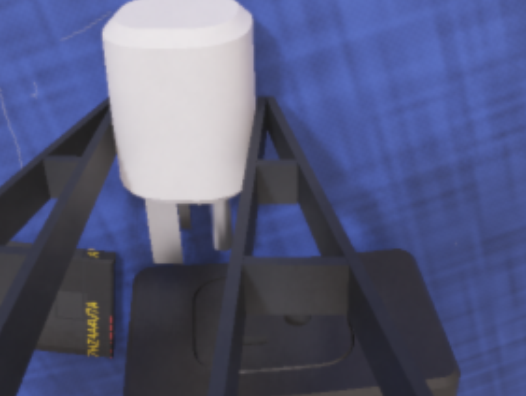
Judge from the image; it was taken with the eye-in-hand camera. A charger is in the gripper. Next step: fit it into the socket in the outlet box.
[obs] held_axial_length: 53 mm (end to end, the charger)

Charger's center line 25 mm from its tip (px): (187, 145)

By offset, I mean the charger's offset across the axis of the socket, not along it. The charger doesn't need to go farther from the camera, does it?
No, it doesn't.

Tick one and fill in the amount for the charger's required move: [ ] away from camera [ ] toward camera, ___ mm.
Toward camera, 10.4 mm
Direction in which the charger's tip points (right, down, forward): [0.00, 0.92, 0.40]
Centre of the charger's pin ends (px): (197, 245)
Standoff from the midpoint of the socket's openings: 13.7 mm
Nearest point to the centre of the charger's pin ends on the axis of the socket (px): (268, 270)
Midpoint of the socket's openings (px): (270, 318)

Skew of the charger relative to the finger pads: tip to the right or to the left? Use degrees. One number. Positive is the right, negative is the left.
0
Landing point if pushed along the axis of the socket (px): (202, 293)

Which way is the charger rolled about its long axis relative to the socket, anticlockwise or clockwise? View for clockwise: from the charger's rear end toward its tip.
Clockwise
